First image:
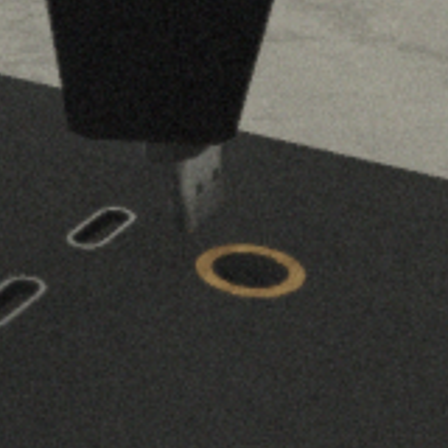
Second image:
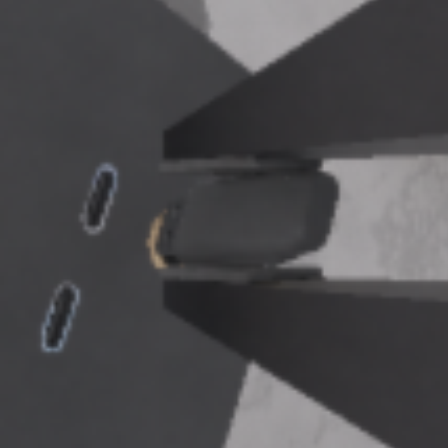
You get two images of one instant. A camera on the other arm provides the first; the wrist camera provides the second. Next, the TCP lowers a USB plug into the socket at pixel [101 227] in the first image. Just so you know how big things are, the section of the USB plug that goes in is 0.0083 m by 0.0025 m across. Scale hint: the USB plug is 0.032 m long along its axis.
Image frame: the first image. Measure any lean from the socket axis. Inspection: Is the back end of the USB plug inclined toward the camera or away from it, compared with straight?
The back end is inclined 3.8° away from the camera.

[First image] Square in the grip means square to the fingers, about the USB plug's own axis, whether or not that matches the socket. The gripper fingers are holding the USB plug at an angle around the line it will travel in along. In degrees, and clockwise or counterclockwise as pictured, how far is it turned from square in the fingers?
23.2 degrees, clockwise

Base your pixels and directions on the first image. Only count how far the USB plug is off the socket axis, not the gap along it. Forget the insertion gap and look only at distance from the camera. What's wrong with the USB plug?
Too close to the camera.

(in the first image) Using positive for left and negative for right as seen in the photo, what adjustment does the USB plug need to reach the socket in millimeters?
+9 mm

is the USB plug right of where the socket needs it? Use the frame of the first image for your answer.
yes

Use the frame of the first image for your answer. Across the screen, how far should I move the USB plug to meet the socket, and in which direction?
9 mm to the left

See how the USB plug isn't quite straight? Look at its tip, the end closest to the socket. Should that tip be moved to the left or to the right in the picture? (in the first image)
Left
